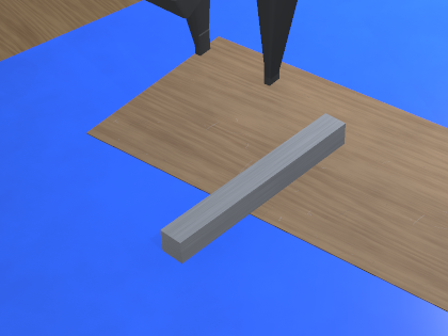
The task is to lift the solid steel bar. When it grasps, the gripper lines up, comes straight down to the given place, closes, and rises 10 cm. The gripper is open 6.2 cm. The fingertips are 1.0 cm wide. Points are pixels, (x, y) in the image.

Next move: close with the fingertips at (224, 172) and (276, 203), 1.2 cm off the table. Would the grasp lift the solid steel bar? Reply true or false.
true
